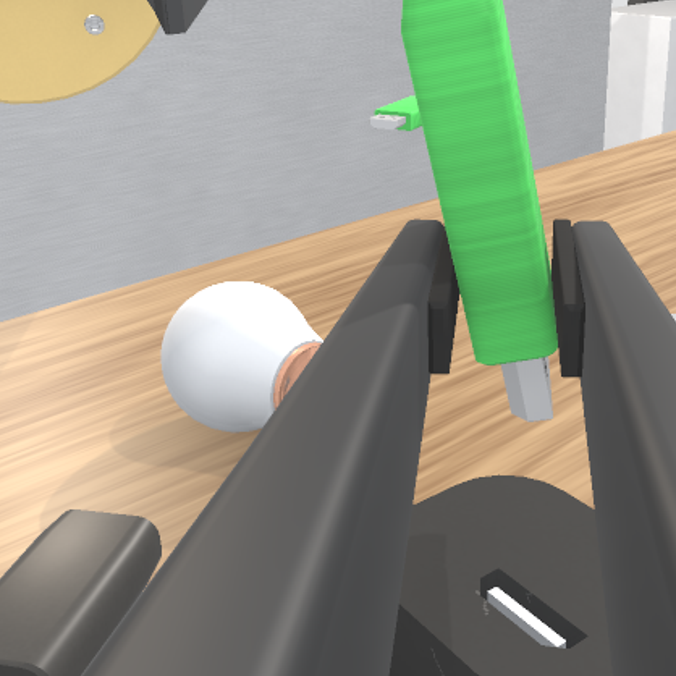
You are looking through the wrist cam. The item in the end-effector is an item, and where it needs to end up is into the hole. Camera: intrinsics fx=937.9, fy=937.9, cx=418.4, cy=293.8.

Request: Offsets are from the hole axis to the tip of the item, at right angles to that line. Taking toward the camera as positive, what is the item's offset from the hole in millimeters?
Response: -11 mm

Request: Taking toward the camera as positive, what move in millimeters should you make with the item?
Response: 11 mm

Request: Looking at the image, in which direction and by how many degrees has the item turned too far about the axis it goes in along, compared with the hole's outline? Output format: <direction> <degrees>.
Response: clockwise 43

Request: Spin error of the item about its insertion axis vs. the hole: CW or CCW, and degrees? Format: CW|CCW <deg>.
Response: CW 43

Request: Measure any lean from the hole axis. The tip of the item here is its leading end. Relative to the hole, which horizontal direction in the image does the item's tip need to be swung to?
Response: Left

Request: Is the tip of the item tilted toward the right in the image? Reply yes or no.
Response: yes

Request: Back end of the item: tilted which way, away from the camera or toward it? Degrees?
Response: Toward the camera, 3°

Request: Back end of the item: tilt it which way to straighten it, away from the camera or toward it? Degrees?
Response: Away from the camera, 3°

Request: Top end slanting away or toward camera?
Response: toward
